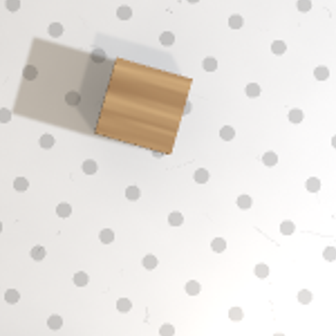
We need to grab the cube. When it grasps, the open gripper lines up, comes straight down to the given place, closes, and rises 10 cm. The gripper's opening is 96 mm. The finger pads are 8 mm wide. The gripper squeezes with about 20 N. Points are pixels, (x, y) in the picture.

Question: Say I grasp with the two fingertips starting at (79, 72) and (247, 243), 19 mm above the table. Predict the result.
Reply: It slips out as the fingers close.
